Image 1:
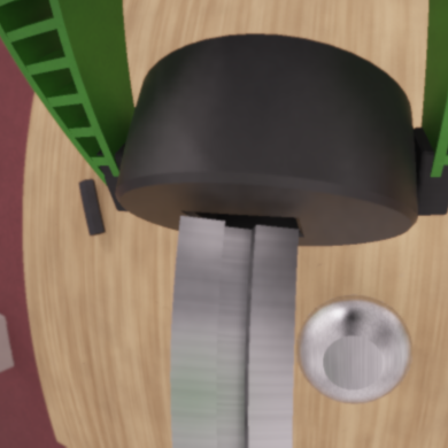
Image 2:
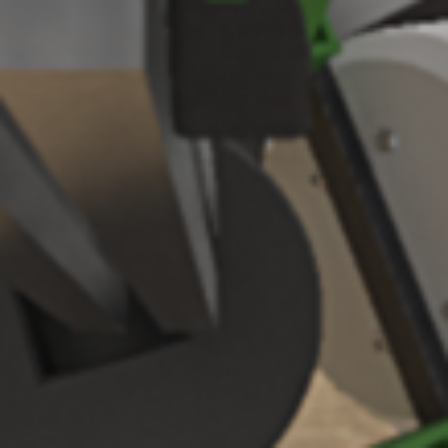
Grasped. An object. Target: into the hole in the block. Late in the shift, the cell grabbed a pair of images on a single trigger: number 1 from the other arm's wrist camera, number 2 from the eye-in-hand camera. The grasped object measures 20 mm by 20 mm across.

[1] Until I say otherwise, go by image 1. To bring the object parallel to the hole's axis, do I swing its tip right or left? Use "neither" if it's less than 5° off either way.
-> neither

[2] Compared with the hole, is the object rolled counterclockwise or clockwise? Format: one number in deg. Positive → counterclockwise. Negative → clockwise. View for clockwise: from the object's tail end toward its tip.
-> -17.7

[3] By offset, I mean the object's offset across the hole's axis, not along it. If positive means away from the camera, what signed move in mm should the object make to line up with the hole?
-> +8 mm

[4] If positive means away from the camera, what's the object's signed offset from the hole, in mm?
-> -8 mm

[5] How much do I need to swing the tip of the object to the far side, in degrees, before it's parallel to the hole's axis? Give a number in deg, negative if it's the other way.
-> 0.5

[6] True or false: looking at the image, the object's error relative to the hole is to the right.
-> False
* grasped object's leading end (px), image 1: [235, 231]
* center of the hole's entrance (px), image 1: [248, 226]
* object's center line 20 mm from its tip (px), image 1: [229, 335]
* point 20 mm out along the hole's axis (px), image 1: [243, 319]
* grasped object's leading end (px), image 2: [146, 263]
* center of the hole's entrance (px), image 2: [91, 287]
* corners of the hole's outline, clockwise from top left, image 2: [2, 240], [140, 199], [183, 335], [42, 377]
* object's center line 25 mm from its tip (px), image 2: [130, 233]
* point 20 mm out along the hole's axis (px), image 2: [74, 267]
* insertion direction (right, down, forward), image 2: [0.01, 0.37, 0.93]
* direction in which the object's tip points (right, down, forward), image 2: [0.02, 0.37, 0.93]
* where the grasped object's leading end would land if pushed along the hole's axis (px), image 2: [147, 266]
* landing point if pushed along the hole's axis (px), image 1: [236, 217]
